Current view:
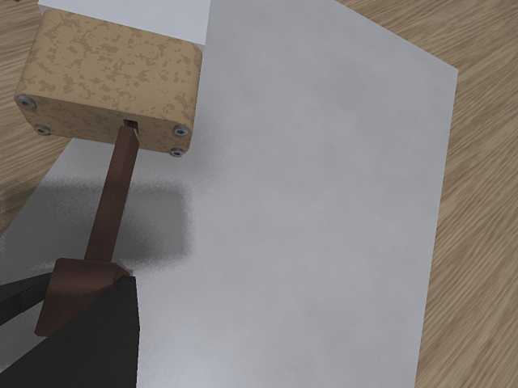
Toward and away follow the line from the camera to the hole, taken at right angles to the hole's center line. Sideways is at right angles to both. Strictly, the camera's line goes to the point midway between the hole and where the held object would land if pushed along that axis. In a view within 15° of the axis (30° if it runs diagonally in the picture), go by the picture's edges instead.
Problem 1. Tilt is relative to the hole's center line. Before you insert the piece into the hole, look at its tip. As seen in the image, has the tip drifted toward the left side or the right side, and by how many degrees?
The right side, 2 degrees

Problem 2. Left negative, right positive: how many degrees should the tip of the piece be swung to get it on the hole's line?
-2°

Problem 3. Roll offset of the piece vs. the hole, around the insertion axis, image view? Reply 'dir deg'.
ccw 10

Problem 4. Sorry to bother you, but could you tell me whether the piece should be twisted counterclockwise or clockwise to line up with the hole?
Clockwise

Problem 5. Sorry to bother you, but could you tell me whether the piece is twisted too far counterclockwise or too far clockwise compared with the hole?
Counterclockwise
